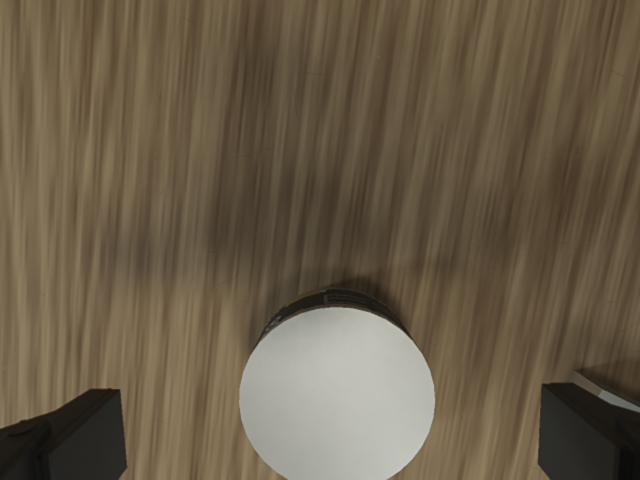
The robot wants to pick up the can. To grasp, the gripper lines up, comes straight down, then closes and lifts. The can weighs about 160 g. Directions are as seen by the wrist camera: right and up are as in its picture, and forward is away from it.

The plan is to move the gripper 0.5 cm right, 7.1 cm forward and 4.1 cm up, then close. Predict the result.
The fingers miss it, and close on air.

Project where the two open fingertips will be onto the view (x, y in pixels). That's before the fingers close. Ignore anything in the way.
(222, 255) and (451, 251)

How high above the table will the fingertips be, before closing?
1.8 cm

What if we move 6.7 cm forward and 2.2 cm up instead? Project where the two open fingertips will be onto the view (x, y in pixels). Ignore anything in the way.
(208, 298) and (443, 294)

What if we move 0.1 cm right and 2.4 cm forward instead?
(167, 388) and (493, 384)

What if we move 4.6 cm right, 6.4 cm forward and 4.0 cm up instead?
(309, 260) and (550, 255)

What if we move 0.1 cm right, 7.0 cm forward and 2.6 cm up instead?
(212, 288) and (442, 284)
